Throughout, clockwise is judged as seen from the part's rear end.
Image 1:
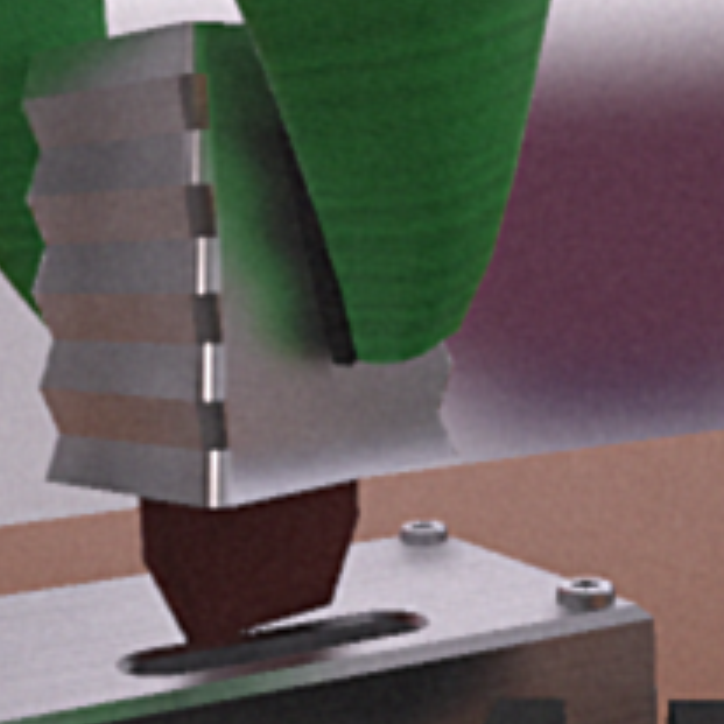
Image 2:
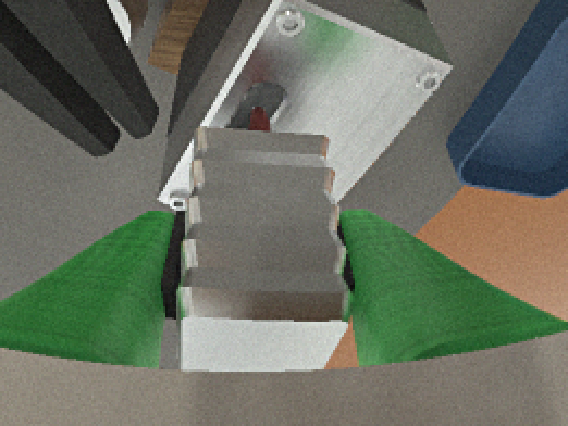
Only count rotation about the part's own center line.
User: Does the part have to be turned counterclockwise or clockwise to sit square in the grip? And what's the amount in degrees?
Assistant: counterclockwise, 6.6°
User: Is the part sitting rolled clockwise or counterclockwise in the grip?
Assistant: clockwise
